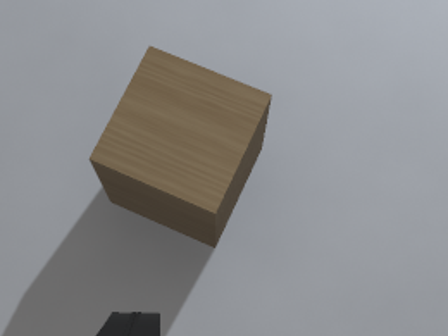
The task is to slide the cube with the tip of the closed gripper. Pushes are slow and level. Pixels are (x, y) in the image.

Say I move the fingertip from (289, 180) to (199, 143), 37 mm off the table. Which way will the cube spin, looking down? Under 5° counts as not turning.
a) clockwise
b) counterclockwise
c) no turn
c
